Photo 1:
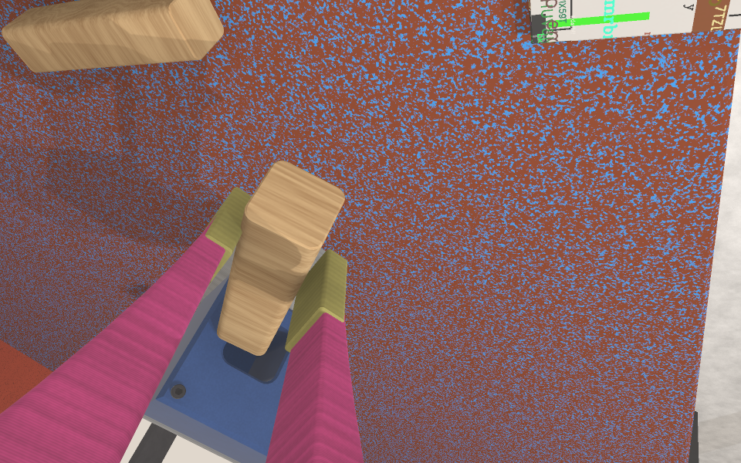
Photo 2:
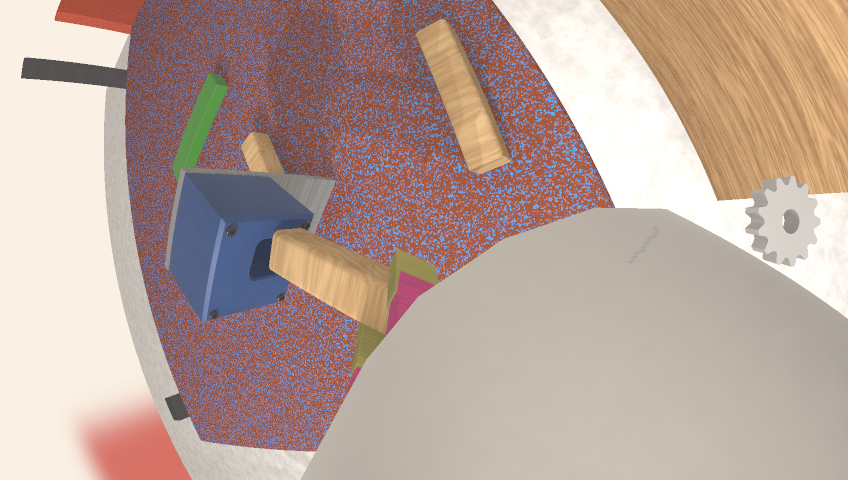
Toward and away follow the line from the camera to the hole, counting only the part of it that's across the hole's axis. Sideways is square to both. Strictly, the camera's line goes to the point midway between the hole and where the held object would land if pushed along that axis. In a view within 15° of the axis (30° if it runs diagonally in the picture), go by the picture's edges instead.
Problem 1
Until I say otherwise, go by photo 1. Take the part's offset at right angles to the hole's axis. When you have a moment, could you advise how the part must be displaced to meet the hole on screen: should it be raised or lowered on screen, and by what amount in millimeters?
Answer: Lowered, 9.0 mm
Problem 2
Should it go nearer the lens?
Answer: No
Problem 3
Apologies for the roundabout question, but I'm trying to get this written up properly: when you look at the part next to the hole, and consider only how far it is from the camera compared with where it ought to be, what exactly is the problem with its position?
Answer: It's too close to the camera
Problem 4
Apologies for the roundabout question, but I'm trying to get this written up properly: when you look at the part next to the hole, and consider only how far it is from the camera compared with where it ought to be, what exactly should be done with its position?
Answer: Move it farther from the camera
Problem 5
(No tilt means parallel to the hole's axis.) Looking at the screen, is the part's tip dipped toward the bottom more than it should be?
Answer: Yes
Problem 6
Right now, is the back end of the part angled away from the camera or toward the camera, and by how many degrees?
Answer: Toward the camera, 7 degrees
